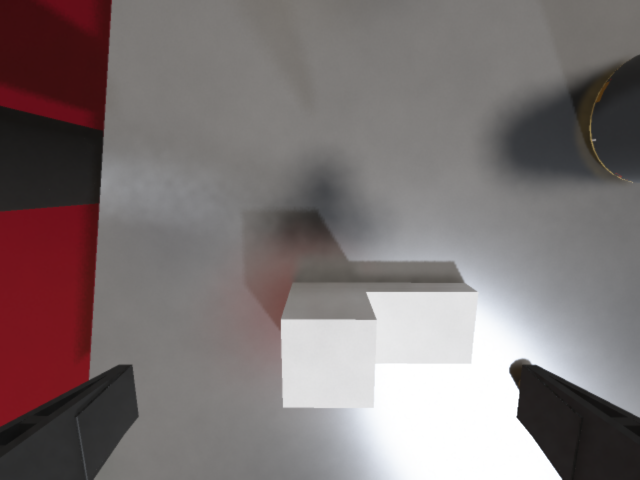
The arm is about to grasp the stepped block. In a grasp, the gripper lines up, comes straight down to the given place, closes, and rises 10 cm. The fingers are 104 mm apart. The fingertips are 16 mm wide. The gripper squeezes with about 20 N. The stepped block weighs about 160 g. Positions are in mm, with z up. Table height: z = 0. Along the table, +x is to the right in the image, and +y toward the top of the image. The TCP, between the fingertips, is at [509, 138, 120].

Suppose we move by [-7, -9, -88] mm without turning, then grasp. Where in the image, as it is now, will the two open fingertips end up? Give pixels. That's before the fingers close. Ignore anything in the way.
[218, 302] and [406, 302]

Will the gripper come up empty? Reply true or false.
false

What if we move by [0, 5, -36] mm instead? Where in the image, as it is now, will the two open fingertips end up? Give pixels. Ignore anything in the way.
[190, 317] and [461, 317]

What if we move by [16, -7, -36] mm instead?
[231, 347] and [501, 347]

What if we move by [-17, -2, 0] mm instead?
[74, 396] and [453, 397]

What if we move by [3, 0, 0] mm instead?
[146, 390] and [530, 391]

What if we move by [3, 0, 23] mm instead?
[85, 463] and [606, 466]

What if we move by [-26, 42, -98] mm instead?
[185, 209] and [371, 207]
